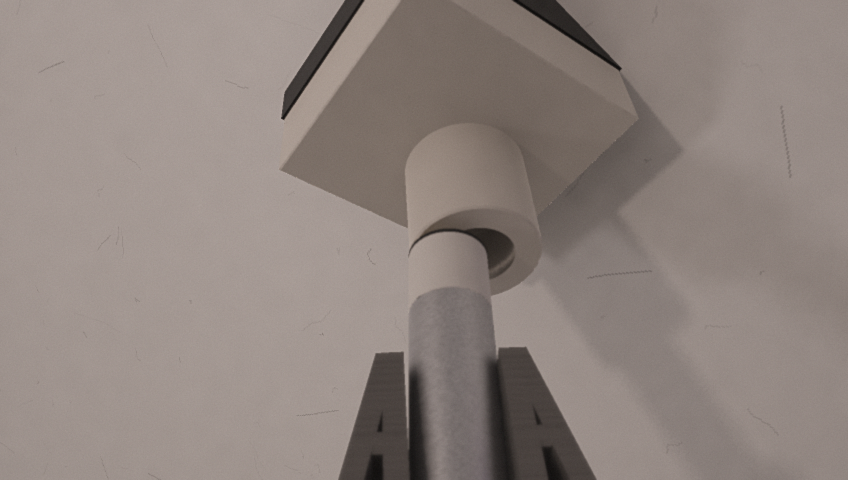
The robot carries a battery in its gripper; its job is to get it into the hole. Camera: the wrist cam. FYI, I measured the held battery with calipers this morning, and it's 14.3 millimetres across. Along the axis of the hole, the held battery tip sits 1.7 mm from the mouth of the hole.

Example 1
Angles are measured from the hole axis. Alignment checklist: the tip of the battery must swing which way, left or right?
left

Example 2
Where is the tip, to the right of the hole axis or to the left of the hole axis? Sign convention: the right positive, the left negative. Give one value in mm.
-5.3

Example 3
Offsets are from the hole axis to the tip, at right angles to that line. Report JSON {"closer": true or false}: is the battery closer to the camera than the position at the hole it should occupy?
{"closer": true}

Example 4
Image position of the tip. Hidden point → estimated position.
(447, 254)

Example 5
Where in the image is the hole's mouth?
(476, 256)

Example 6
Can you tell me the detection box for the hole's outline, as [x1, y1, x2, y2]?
[437, 227, 515, 282]

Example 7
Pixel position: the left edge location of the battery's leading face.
(409, 258)

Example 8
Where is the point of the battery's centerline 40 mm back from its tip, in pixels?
(457, 450)

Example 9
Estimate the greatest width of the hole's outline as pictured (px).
78 px

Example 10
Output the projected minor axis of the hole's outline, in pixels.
54 px

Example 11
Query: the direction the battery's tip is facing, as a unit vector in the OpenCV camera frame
[-0.01, -0.71, 0.71]

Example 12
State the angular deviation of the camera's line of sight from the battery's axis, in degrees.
46 degrees

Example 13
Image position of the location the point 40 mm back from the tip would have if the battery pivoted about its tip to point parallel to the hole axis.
(468, 449)

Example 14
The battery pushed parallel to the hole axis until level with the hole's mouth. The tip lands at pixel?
(446, 248)

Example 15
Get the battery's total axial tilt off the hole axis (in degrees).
2 degrees
